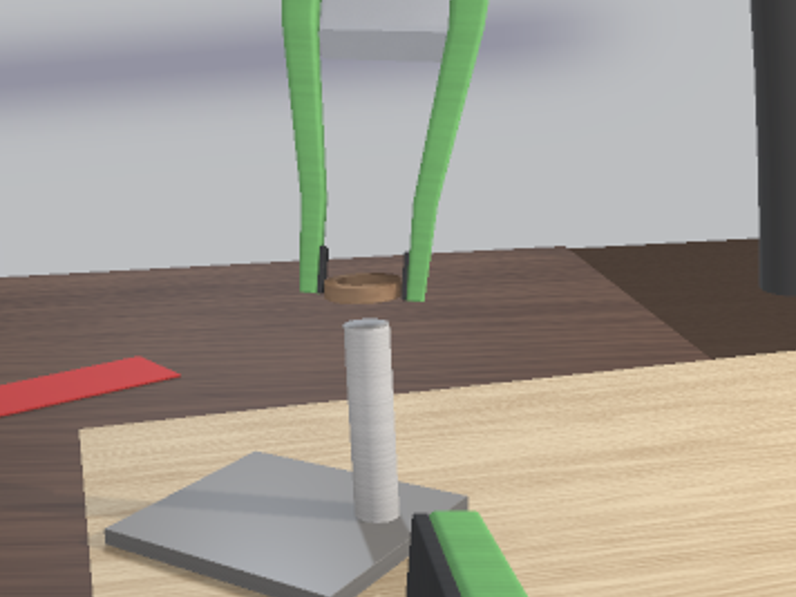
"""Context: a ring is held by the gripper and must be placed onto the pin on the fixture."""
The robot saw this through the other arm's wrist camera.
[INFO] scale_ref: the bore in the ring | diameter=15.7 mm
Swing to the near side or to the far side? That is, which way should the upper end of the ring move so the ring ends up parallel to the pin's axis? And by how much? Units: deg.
0°
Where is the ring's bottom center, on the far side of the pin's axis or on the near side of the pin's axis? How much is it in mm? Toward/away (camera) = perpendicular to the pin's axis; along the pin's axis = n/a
Unclear from this view: somewhere between 5 mm to the near side and 7 mm to the far side. I'd look again from closer, or from another side.
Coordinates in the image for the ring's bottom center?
(363, 296)
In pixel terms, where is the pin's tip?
(366, 324)
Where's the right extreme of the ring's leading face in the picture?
(402, 294)
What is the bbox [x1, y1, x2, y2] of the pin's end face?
[343, 318, 389, 329]
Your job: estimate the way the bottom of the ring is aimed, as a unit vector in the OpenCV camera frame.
[0.08, 0.99, 0.14]
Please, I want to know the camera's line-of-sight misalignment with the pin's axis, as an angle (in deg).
76°
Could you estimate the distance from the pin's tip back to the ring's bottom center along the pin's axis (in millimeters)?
9 mm
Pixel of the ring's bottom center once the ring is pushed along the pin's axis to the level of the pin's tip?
(364, 324)
